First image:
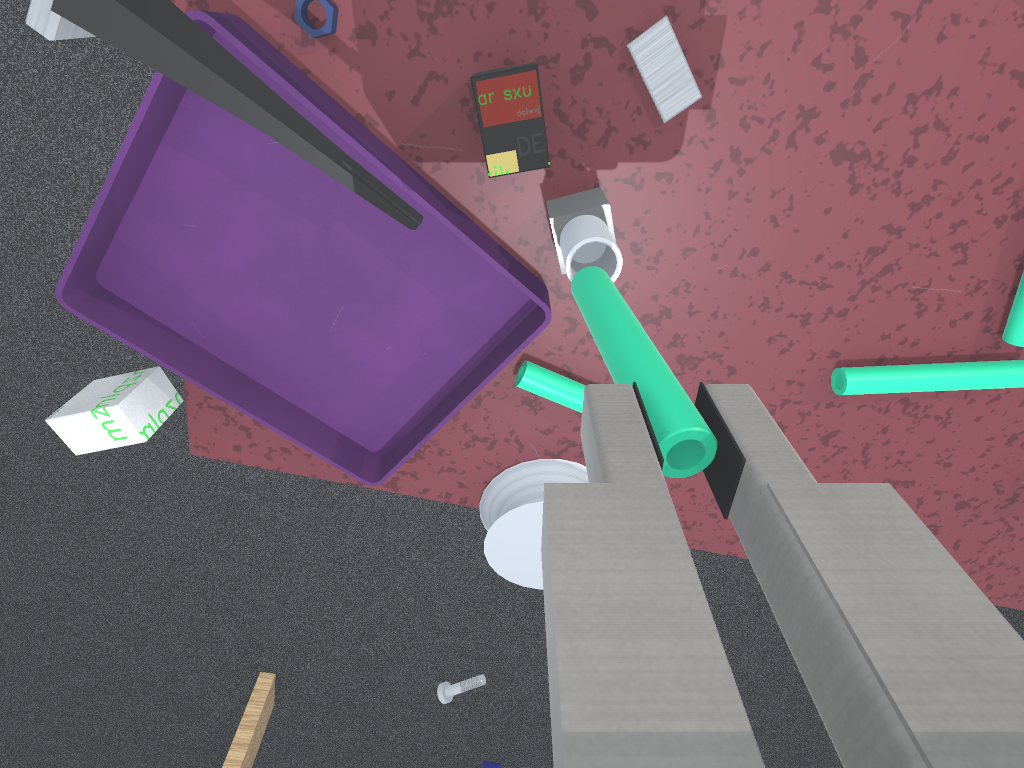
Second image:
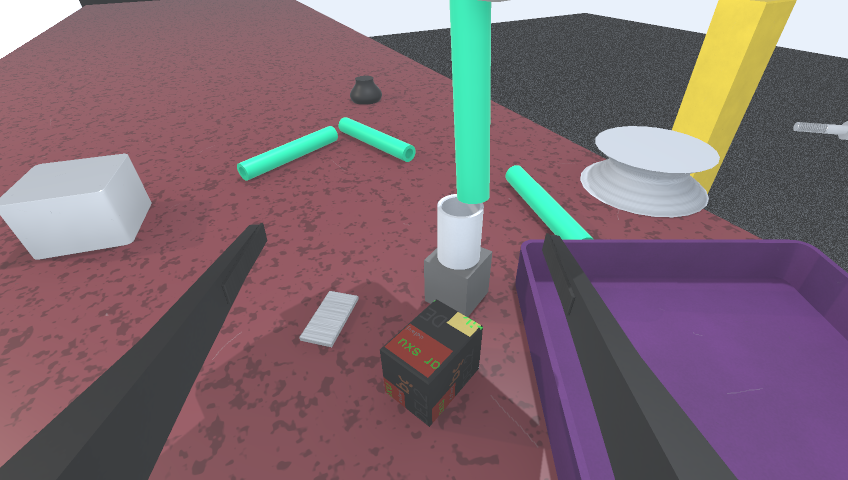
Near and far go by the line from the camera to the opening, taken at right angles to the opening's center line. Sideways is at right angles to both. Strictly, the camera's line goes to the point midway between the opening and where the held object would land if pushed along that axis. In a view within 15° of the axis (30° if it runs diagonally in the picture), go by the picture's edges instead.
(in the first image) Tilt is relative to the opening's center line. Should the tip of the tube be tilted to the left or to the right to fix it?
The tip should be tilted to the right.

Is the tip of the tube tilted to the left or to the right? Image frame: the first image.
The tip is tilted to the left.

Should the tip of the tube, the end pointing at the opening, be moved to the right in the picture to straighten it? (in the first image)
Yes

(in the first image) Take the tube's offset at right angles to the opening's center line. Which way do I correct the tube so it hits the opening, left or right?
right

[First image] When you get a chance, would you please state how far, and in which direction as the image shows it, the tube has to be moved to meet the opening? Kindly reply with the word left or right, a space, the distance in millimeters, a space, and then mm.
right 4 mm

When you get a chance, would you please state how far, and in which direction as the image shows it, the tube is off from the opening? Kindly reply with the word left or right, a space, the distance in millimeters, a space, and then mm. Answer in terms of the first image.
left 4 mm

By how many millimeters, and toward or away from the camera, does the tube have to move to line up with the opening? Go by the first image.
6 mm toward the camera.

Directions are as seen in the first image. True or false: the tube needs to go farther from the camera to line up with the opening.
False

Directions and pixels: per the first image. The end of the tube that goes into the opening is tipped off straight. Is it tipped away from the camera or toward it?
toward
